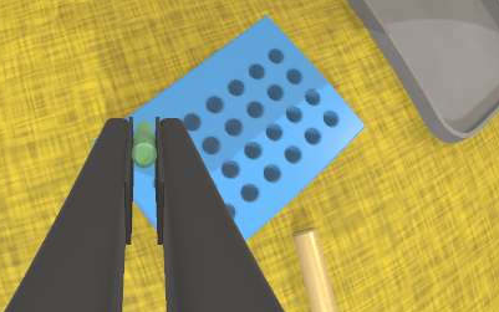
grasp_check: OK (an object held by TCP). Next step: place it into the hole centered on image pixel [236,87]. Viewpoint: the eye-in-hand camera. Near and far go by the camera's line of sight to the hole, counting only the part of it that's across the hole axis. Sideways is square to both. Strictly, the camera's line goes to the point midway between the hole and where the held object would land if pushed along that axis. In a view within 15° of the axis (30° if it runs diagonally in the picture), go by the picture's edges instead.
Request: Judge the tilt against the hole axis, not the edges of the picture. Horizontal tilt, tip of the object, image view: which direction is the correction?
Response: Right
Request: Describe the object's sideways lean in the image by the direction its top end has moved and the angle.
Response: Right, 8°
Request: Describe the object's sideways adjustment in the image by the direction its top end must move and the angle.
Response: Left, 8°
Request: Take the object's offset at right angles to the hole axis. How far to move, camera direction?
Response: 31.4 mm away from the camera.
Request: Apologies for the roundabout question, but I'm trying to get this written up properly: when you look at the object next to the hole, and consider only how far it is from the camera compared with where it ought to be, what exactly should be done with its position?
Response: Move it farther from the camera
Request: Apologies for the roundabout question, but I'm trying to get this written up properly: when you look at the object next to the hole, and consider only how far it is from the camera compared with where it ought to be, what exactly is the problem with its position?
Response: It's too close to the camera
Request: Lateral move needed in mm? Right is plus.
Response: 25.5 mm
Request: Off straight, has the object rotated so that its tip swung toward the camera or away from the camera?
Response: Away from the camera
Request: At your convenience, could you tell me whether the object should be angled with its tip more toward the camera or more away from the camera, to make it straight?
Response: Toward
